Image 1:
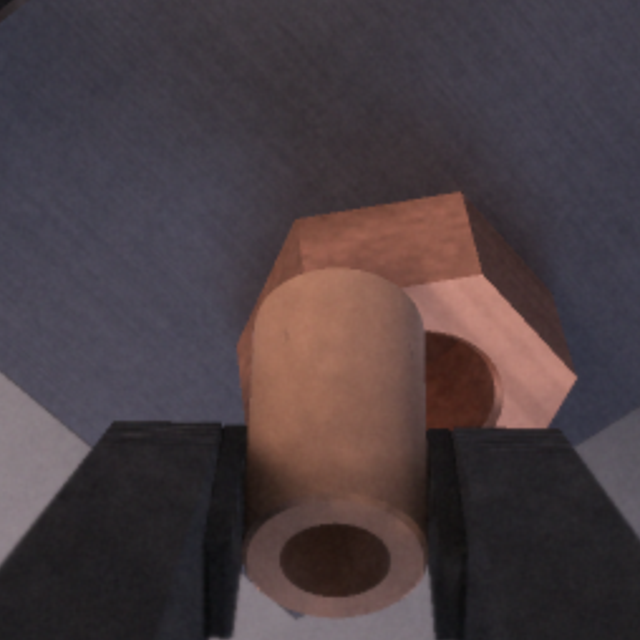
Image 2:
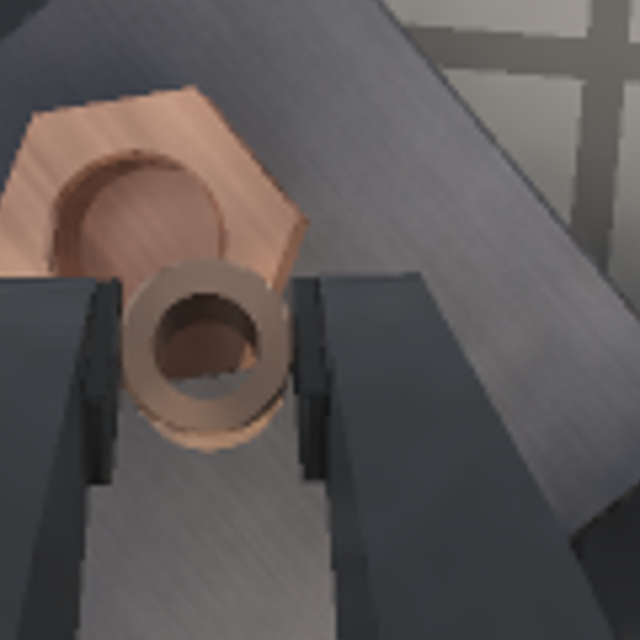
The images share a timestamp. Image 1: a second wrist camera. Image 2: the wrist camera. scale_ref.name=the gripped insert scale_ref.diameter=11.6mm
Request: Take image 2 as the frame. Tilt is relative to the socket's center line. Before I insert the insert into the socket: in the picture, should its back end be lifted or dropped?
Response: Dropped
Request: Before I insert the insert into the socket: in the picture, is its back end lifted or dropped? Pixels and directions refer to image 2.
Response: Lifted
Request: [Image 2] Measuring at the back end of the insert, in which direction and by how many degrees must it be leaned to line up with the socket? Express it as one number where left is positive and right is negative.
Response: +6°
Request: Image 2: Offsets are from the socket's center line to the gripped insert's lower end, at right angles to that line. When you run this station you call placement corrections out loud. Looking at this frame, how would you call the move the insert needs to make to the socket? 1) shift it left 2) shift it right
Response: 1
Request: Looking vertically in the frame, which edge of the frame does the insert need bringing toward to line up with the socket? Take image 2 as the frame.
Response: The top edge
